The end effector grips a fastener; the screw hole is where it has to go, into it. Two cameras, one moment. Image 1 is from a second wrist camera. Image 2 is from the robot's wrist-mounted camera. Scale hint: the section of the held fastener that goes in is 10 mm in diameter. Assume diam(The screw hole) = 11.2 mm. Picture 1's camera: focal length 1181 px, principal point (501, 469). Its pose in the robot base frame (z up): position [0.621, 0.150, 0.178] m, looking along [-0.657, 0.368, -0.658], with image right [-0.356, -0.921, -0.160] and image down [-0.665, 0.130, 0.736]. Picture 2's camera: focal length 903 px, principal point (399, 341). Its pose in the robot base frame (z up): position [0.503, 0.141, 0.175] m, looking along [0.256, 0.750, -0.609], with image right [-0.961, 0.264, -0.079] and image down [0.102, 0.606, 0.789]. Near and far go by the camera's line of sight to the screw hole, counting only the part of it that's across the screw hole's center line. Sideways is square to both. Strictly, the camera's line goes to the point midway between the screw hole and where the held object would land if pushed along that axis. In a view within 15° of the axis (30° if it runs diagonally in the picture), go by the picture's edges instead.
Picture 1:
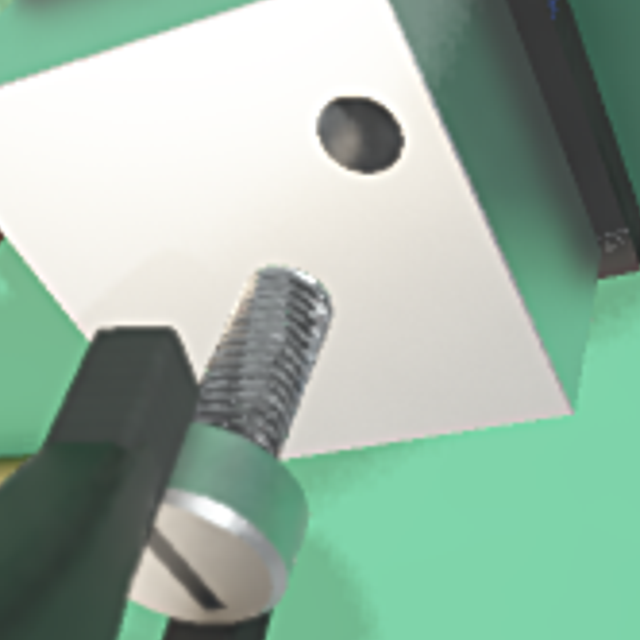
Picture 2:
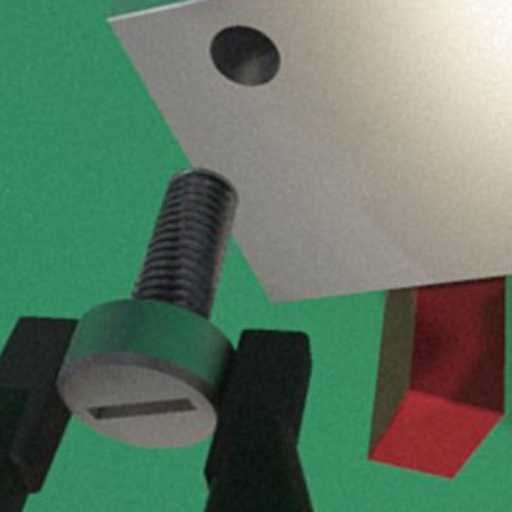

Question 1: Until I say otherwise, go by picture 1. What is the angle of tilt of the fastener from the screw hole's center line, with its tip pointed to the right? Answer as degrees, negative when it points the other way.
0

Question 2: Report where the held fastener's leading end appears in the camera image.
(290, 299)

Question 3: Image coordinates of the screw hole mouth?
(359, 135)

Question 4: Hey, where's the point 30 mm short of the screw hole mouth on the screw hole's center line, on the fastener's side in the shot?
(293, 290)

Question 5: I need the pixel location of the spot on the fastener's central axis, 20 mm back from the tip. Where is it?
(232, 436)

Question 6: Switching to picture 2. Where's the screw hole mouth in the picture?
(245, 56)

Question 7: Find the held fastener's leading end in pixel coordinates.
(204, 193)

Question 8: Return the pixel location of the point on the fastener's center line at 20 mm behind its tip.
(171, 304)

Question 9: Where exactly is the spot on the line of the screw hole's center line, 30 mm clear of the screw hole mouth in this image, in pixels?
(205, 186)

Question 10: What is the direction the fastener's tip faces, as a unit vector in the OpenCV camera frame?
[0.07, -0.79, 0.61]

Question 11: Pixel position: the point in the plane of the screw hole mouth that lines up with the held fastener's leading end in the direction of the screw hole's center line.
(246, 56)

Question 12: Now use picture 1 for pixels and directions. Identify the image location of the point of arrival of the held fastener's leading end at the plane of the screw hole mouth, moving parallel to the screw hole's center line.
(360, 136)

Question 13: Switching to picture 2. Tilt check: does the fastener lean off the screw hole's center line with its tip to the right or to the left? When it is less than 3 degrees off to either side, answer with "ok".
ok

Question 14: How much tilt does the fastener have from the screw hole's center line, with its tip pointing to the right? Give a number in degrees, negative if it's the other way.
0
